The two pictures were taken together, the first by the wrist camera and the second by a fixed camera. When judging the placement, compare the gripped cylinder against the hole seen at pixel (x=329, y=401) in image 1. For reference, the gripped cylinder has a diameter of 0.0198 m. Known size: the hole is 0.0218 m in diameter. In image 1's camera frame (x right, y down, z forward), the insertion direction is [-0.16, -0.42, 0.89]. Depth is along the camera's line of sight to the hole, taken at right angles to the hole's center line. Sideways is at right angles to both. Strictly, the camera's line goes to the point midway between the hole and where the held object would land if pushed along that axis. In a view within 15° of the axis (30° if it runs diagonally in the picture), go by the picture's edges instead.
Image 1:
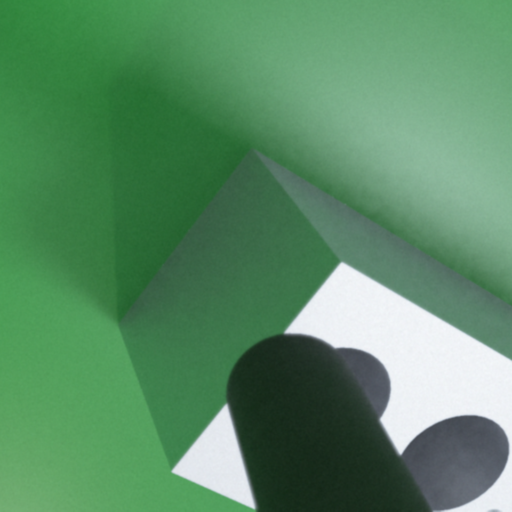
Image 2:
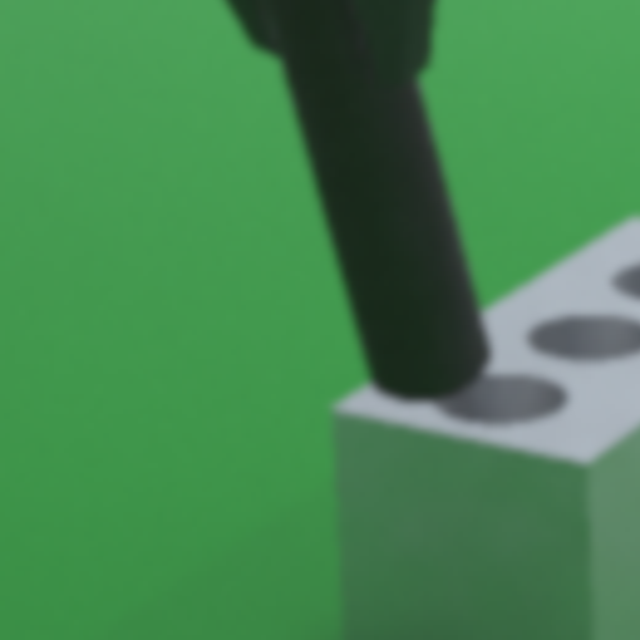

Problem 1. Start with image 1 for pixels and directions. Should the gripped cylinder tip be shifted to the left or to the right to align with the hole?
Right
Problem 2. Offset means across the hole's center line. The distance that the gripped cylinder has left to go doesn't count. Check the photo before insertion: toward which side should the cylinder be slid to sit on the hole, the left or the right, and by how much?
The right, 4.6 mm
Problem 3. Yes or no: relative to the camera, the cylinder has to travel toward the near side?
No
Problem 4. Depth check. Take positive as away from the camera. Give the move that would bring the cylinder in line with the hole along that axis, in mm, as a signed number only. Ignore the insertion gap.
+15.2
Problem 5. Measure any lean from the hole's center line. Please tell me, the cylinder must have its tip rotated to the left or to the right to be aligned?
To the left.
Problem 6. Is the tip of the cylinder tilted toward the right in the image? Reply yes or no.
yes
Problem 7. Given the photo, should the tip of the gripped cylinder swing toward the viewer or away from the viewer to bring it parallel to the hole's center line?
Toward
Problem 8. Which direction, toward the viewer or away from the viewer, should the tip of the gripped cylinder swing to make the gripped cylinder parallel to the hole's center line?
Toward
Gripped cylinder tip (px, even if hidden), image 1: (288, 387)
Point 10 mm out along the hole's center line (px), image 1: (353, 439)
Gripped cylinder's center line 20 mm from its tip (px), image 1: (314, 451)
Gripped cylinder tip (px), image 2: (433, 375)
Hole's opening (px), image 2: (500, 398)
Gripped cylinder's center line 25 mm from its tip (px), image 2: (396, 238)
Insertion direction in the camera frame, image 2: [0.05, 0.98, 0.17]
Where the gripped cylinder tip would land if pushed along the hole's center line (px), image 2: (435, 429)
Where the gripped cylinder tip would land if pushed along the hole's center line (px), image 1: (269, 353)
